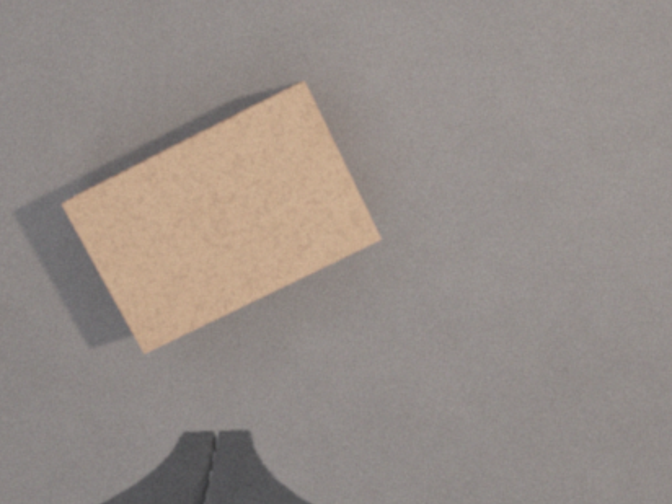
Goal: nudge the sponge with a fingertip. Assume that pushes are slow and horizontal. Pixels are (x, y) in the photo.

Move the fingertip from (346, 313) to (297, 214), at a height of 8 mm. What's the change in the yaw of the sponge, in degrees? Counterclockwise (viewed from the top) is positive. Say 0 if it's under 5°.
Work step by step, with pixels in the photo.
In the photo, it goes mostly up.
The center of mass is at (224, 214).
The push's line passes right of the center of mass.
Pushing up, right of the center of mass, turns it counterclockwise.
Answer: 20
